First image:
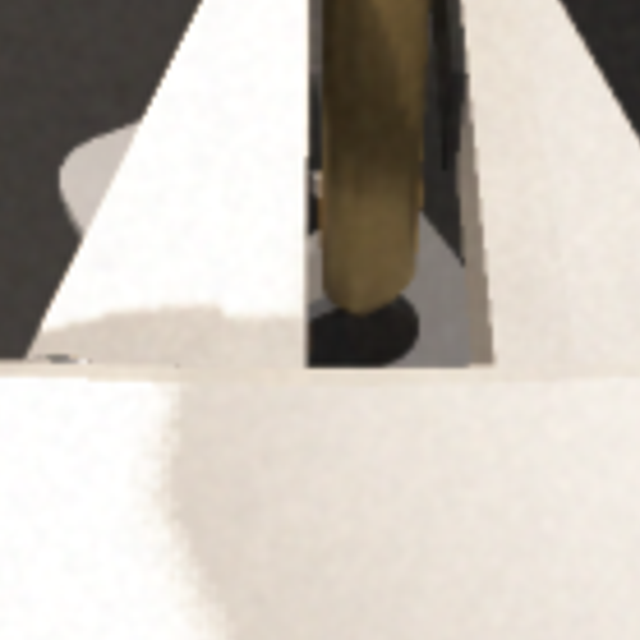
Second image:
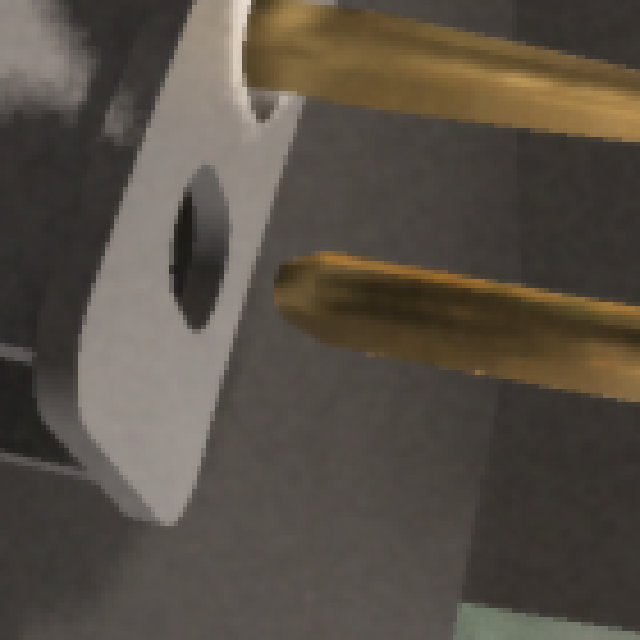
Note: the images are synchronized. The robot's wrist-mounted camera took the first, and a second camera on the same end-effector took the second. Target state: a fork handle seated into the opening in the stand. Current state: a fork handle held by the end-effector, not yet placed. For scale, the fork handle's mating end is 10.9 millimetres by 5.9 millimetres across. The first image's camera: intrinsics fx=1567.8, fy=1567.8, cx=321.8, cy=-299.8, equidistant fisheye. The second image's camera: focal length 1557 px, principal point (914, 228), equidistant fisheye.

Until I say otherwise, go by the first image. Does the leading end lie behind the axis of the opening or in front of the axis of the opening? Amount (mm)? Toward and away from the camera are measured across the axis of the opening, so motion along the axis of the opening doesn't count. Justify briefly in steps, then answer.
The first image: leading end at (369, 298), opening at (347, 334)
The second image: leading end at (282, 290), opening at (201, 249)
Let g be the gap along the axis, d the offset away from the first image's camera, and s the offset to the right in the first image
s ≈ 2.4 mm
In the first image it looks 4.0 mm out along the axis: 0.57 g + 0.82 d - 0.01 s = 4.0
In the second image it looks 7.5 mm out along the axis: 0.95 g + 0.24 d + 0.18 s = 7.5
Solving: g = 7.5 mm, d = -0.3 mm
Answer: 0.3 mm in front

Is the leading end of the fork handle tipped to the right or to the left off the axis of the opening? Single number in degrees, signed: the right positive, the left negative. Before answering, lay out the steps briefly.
Leading end at (369, 298)
30 mm back along its center line: (371, 116)
If it were straight, that would be at (371, 115)
The difference has a component of 0.7 px to the right
At about 10.43 px/mm, that's 0.7 / 10.43 = 0.1 mm
Its tail end leans asin(0.1 / 30) = 0° that way
Answer: 0

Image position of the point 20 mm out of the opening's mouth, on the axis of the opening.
(346, 225)

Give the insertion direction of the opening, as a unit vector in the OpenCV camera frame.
[0.01, 0.85, 0.53]

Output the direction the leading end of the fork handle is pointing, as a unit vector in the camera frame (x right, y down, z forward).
[0.01, 0.85, 0.53]

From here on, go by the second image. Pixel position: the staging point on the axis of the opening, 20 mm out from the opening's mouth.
(427, 291)

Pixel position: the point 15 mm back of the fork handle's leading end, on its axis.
(453, 322)

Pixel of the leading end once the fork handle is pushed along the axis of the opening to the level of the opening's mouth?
(201, 274)

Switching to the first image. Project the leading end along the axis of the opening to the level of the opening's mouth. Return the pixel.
(368, 336)

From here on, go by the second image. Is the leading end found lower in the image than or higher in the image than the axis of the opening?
lower

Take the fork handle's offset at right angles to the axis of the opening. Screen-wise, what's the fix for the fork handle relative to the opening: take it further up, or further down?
Take it further up on the screen.
